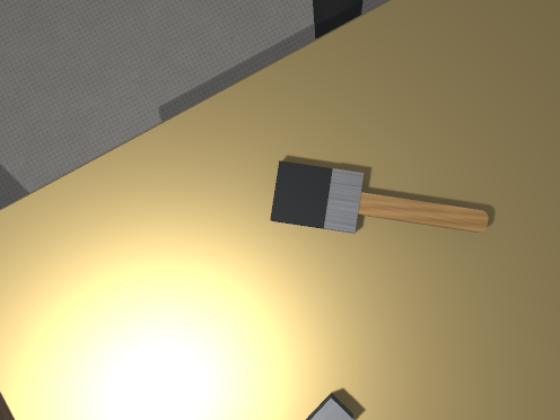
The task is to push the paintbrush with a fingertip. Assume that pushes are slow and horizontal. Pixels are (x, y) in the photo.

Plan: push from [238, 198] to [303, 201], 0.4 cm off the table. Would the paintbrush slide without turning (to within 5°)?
Yes
